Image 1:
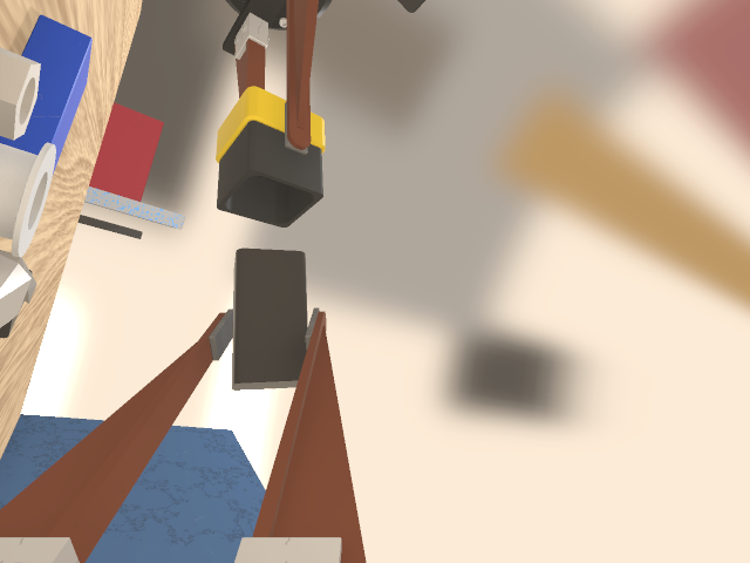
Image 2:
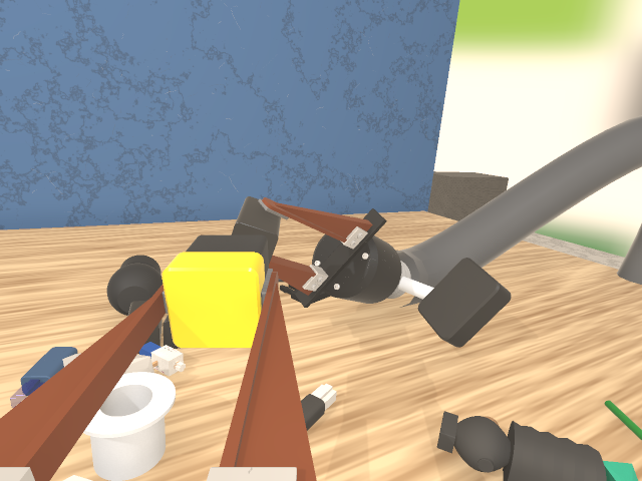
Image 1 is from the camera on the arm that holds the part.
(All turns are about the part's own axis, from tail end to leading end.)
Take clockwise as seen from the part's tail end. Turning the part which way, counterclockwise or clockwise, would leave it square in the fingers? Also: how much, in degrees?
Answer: 20 degrees counterclockwise

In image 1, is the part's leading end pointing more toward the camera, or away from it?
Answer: away
